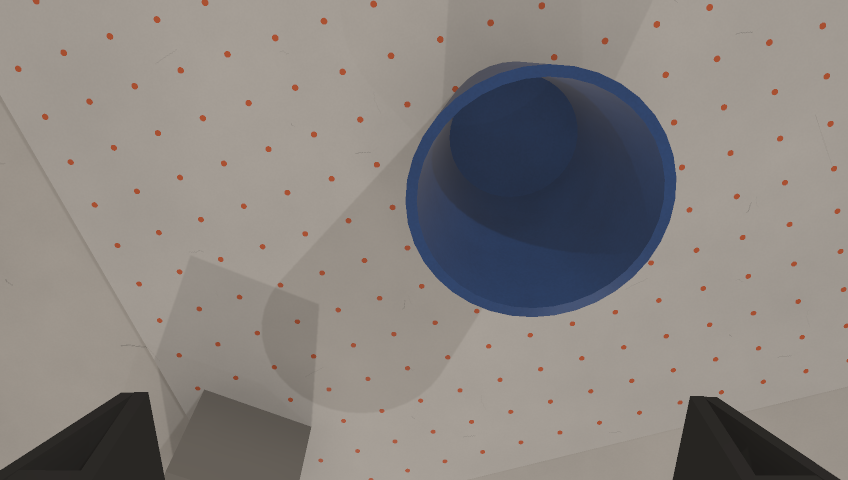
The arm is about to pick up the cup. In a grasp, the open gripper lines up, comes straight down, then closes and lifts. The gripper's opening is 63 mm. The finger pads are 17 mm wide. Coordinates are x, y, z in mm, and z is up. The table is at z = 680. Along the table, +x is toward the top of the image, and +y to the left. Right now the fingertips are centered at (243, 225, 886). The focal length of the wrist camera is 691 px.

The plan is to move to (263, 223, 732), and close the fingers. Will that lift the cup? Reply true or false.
false

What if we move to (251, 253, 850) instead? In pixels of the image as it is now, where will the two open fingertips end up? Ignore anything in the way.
(61, 260) and (444, 263)

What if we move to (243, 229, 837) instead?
(231, 266) and (571, 268)

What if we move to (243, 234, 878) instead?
(111, 405) and (588, 408)

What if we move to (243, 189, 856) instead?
(449, 319) and (842, 323)

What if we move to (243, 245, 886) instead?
(0, 447) and (520, 451)

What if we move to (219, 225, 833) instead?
(267, 362) and (574, 365)

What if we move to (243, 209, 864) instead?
(320, 344) and (737, 347)
